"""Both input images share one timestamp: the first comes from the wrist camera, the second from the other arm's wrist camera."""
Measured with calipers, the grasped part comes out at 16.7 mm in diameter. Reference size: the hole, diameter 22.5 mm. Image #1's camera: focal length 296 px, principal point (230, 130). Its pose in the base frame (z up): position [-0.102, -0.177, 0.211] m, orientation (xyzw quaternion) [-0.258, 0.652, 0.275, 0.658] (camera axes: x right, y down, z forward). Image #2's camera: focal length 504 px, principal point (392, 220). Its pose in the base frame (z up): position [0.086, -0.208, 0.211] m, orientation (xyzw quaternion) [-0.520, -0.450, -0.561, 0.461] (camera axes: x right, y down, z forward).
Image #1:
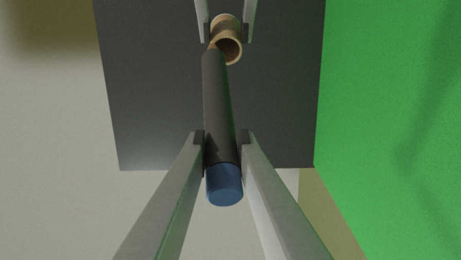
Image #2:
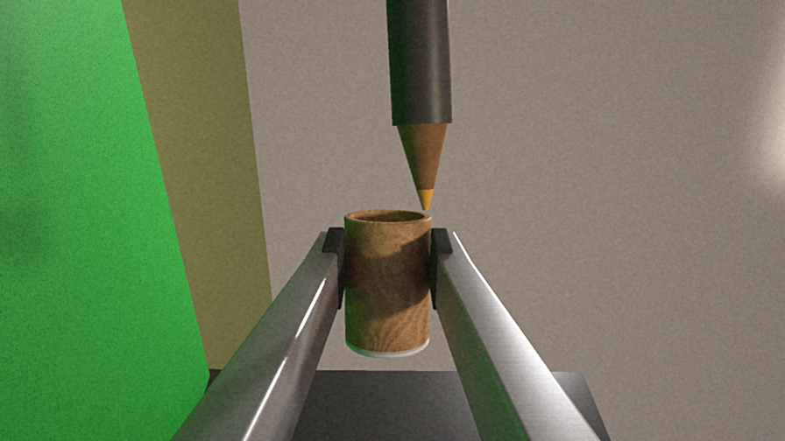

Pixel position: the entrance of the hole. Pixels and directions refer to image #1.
(226, 50)
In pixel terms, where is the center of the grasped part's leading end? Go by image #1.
(212, 41)
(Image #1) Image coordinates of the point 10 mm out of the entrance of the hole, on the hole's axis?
(226, 57)
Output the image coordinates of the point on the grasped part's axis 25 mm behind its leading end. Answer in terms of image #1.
(213, 59)
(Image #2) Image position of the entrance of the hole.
(387, 215)
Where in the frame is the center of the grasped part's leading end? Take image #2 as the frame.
(425, 210)
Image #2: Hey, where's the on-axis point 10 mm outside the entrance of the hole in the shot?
(387, 182)
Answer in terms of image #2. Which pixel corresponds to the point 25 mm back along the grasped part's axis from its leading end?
(422, 120)
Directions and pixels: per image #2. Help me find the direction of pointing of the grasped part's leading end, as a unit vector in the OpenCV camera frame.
[0.05, 0.99, 0.16]
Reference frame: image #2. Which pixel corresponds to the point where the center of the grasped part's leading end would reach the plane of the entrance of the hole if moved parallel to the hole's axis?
(425, 221)
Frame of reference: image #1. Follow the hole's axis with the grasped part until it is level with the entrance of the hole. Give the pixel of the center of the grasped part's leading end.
(212, 39)
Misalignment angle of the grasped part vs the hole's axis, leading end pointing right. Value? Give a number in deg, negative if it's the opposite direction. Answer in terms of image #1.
-3
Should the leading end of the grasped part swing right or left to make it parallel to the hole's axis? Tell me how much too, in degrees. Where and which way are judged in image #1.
3° right
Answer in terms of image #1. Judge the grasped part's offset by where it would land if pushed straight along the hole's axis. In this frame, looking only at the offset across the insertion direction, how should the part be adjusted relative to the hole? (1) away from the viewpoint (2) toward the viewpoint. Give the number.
1
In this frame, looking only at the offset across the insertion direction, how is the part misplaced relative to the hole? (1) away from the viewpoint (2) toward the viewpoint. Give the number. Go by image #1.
2
